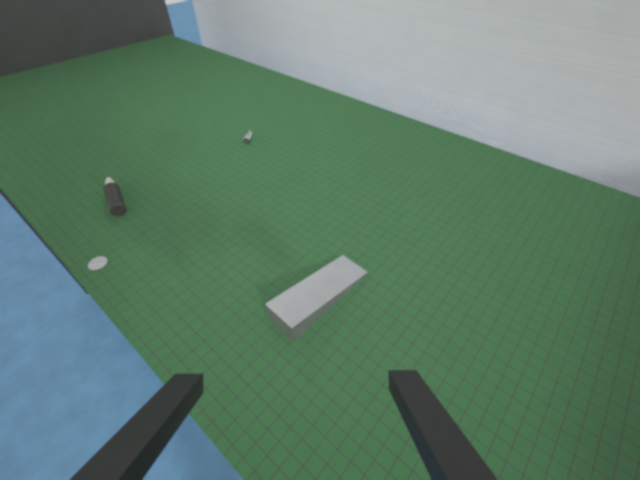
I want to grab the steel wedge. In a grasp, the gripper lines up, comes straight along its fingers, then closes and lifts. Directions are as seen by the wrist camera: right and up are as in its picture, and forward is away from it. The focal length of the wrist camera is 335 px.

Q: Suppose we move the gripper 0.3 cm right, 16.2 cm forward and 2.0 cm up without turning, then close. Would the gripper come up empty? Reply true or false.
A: true

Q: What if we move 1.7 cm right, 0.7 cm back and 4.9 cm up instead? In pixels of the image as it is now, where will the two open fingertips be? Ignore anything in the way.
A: (234, 285) and (426, 283)

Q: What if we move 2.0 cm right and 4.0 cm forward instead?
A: (259, 355) and (408, 353)

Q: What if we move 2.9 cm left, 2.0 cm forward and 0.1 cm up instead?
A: (164, 365) and (329, 363)

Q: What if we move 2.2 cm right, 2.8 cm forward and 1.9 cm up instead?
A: (258, 329) and (415, 327)

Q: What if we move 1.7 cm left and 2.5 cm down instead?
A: (168, 432) and (353, 429)

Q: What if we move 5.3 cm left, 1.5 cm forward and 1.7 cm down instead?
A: (115, 402) and (285, 399)

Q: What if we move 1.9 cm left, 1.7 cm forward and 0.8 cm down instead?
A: (180, 383) and (348, 380)
